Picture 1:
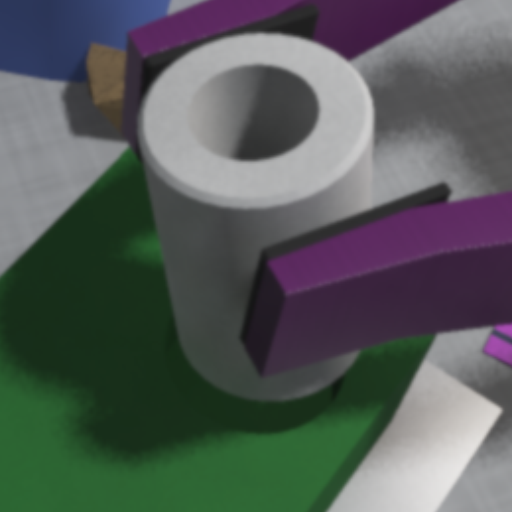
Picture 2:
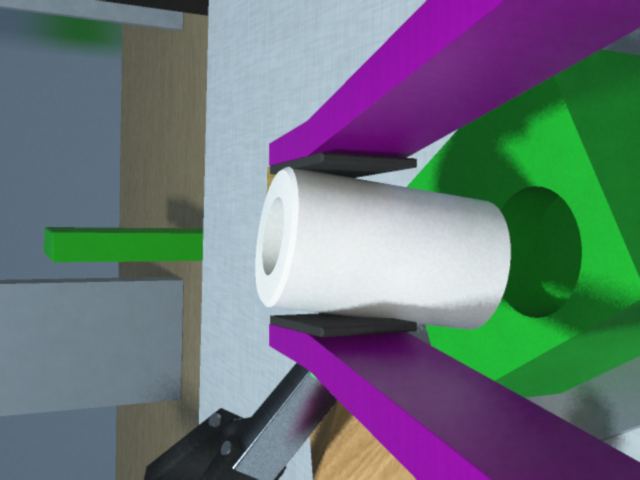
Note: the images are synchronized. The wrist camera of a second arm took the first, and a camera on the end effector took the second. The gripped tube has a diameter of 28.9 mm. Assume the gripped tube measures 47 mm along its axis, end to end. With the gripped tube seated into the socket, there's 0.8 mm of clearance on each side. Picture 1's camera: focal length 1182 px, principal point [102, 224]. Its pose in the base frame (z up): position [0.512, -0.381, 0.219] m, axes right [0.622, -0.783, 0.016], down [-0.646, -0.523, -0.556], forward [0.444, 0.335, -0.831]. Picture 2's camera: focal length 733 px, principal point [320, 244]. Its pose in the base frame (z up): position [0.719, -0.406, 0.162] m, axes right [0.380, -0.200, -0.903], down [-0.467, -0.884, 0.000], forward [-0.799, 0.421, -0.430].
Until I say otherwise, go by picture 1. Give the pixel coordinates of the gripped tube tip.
[270, 317]
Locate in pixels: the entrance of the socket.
[255, 349]
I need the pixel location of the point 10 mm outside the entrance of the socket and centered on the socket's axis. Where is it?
[263, 319]
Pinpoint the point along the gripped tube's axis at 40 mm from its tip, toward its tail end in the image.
[256, 146]
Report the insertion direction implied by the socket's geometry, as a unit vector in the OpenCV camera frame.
[-0.02, 0.56, 0.83]
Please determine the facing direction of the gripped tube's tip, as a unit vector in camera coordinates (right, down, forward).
[0.16, 0.61, 0.78]
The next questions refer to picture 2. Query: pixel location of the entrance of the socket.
[532, 251]
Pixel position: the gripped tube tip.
[473, 264]
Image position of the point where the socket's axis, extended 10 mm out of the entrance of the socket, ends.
[498, 252]
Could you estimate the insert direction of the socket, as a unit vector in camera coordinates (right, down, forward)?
[0.90, 0.00, 0.43]
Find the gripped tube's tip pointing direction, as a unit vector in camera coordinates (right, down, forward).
[0.94, 0.13, 0.30]
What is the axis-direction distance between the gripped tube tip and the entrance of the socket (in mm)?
16 mm
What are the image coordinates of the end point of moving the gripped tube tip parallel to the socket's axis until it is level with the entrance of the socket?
[529, 264]
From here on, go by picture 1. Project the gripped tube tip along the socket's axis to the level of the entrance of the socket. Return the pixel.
[257, 365]
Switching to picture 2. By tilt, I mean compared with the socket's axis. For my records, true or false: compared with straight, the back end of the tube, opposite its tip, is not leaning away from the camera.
False
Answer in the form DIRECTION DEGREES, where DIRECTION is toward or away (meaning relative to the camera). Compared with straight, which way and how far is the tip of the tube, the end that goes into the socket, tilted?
toward 7
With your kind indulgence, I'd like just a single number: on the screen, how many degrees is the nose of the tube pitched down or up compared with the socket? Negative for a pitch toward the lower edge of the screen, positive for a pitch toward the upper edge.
-8°
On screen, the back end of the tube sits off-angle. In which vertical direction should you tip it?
Down
